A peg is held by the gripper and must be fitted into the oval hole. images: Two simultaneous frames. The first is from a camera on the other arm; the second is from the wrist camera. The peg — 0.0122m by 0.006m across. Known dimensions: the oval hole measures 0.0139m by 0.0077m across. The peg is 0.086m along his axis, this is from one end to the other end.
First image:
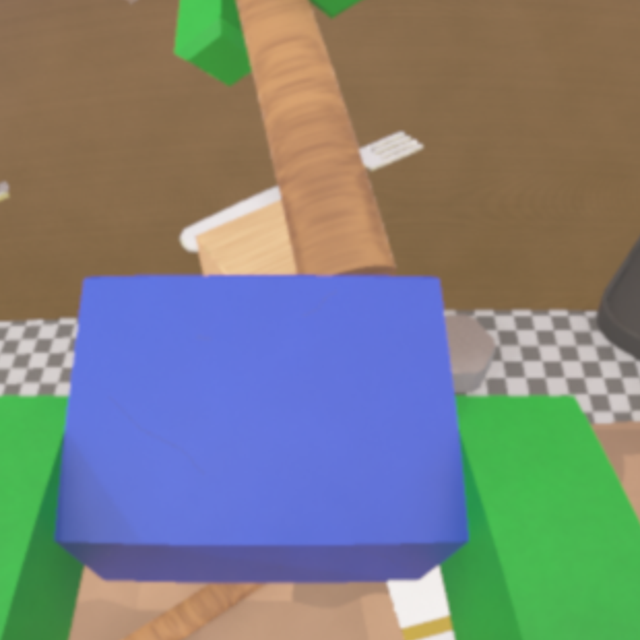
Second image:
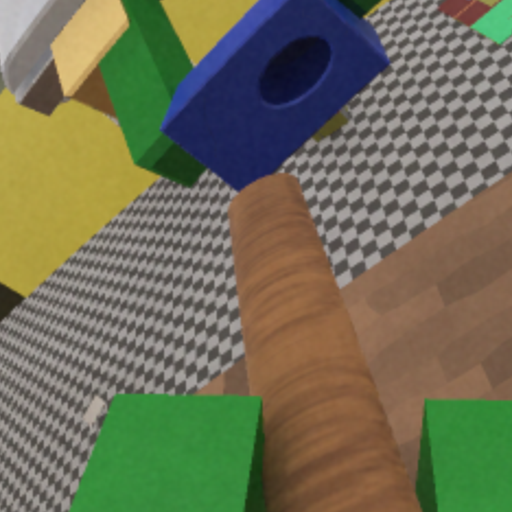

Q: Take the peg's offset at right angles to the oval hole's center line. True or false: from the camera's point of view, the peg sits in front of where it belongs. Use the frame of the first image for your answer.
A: False

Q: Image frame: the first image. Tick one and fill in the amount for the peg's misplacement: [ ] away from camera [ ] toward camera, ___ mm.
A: Away from camera, 9 mm

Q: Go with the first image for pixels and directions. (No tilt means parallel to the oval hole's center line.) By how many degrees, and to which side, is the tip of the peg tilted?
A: 8.4° to the right

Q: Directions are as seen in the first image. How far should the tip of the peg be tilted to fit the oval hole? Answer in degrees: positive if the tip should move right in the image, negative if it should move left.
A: -8.4°

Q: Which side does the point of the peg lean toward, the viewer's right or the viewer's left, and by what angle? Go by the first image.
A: The viewer's right, 8.4°

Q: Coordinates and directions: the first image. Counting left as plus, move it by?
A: 16 mm
